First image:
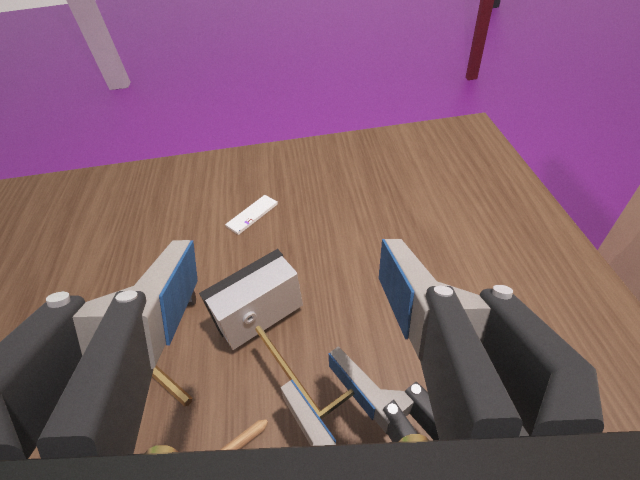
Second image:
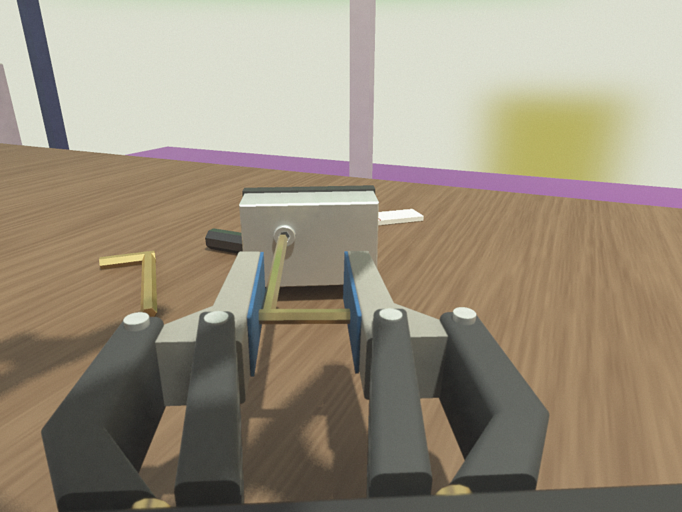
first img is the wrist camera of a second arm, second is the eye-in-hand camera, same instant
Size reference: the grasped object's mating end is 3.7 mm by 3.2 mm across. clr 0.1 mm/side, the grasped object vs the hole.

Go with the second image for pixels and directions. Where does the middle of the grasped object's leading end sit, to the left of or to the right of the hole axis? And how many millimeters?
0 mm
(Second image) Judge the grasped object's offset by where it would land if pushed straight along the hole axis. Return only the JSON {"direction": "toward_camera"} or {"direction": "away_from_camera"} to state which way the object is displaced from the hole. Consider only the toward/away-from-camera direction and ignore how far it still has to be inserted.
{"direction": "toward_camera"}
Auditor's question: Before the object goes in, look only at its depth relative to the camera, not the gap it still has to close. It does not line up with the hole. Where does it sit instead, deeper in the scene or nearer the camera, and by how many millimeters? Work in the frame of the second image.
Nearer the camera, 3 mm
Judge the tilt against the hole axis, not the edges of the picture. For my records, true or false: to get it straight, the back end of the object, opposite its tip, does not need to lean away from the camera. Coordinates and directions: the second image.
False
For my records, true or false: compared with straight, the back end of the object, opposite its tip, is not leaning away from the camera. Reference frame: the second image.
True
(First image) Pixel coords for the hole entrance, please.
(250, 318)
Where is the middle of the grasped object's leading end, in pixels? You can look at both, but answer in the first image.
(257, 327)
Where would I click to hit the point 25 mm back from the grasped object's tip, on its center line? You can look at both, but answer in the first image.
(279, 359)
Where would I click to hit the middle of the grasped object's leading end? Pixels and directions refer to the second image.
(282, 238)
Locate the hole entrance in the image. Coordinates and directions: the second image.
(284, 236)
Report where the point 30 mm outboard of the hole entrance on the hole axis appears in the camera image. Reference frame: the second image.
(280, 266)
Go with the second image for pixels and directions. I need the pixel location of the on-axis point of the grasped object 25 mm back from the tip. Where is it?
(278, 262)
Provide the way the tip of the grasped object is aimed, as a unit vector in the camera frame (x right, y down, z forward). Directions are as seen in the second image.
[-0.05, -0.33, 0.94]
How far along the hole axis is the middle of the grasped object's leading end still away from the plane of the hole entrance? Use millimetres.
10 mm
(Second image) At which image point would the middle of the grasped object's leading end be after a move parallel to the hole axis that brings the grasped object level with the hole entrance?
(284, 230)
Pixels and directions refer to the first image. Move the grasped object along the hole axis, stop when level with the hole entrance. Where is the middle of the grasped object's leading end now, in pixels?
(249, 316)
